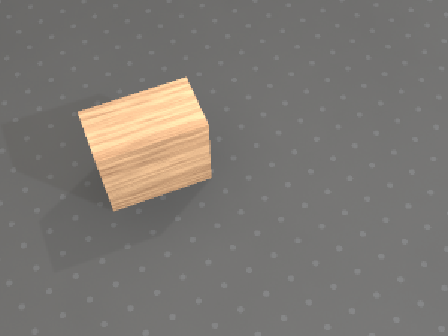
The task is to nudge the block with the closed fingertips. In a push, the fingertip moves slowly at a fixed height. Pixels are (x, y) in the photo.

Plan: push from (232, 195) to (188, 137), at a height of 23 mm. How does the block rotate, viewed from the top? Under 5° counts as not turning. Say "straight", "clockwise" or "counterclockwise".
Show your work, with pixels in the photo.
In the photo, it goes mostly up.
The center of mass is at (148, 146). Projected to the push's height, it's at (147, 140).
The push's line passes right of the center of mass.
Pushing up, right of the center of mass, turns it counterclockwise.
Answer: counterclockwise
